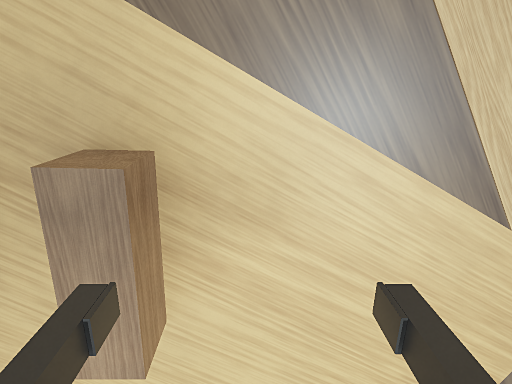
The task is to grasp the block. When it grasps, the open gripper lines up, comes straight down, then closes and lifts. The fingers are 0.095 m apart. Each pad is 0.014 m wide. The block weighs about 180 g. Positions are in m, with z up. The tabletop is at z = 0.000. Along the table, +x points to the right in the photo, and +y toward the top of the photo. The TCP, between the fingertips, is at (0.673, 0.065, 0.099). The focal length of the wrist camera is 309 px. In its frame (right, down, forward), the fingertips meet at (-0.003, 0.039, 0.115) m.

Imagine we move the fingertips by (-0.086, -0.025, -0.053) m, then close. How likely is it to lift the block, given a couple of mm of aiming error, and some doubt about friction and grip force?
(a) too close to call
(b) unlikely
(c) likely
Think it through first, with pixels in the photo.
Open fingertips: (6, 277) and (179, 277)
Their height above the table: 0.046 m
Way in: clear.
The fingers overlap it by 0.004 m from their tips.
Width at the pads: 0.043 m
Once gripped, the pads press on it head-on.
Weight: about 180 g
Center of mass: (114, 262), 0.003 m horizontally from the middle of where it's gripped
The pads can hold that.
Answer: c

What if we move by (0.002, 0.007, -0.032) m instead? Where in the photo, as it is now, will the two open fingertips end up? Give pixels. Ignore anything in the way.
(148, 242) and (352, 242)

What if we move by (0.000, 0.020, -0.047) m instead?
(151, 202) and (342, 204)
